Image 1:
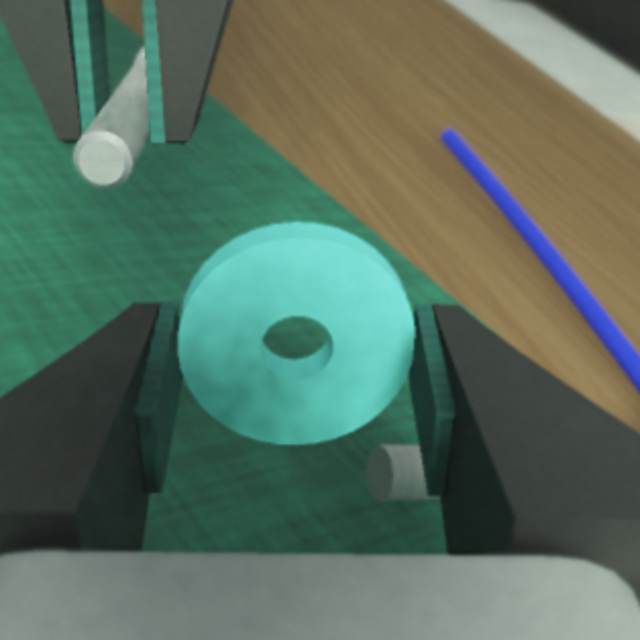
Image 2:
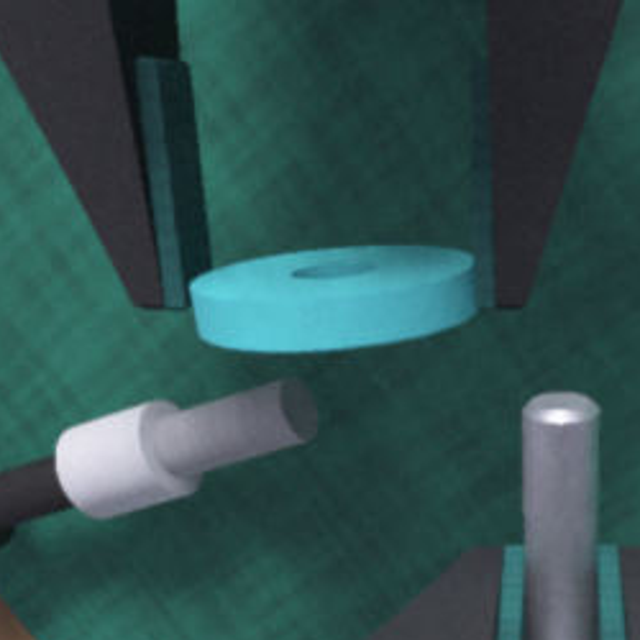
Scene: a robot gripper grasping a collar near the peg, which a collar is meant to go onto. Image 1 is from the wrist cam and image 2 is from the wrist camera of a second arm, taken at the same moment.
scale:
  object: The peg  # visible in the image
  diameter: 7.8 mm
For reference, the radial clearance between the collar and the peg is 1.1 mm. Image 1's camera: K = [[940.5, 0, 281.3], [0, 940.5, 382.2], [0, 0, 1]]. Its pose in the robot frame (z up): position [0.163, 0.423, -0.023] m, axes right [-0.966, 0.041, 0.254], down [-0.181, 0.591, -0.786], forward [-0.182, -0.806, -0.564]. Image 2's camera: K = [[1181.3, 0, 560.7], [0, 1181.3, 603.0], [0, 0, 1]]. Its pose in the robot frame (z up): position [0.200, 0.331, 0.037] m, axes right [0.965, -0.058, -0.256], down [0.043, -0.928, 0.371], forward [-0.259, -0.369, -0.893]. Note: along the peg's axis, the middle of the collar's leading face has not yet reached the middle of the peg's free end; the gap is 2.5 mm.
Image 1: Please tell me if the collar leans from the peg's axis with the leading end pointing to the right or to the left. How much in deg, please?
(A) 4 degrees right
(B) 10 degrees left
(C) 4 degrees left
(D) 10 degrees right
C
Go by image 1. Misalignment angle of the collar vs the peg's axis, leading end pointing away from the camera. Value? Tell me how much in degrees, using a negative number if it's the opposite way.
-1
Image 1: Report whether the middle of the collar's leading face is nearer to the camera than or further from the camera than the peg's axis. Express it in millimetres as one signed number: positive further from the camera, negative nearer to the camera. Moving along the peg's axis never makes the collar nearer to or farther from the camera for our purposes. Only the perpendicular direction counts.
+15.7
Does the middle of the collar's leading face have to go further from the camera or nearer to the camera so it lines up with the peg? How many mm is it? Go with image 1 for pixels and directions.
15.7 mm nearer
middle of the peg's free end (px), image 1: [101, 162]
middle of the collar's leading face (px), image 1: [294, 329]
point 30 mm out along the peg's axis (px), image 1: [49, 248]
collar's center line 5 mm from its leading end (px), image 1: [296, 346]
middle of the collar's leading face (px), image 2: [341, 318]
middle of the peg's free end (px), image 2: [561, 401]
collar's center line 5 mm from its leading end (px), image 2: [335, 274]
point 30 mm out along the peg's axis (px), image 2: [561, 74]
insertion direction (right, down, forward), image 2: [0.00, 0.88, 0.47]
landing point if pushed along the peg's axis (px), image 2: [343, 339]
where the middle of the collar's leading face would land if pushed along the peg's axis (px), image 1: [294, 321]
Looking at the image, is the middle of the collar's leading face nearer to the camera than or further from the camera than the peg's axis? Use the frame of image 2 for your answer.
further
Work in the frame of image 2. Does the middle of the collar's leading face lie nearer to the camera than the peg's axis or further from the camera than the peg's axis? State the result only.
further
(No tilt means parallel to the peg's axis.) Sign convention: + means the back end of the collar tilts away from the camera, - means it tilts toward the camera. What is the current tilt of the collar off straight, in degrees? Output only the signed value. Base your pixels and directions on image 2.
+2
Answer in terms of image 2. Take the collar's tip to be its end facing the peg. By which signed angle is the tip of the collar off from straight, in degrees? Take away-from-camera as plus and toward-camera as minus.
-2°
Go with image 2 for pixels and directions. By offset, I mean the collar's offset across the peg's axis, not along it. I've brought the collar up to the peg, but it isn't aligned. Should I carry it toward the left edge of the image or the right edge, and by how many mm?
The right edge, 23.1 mm
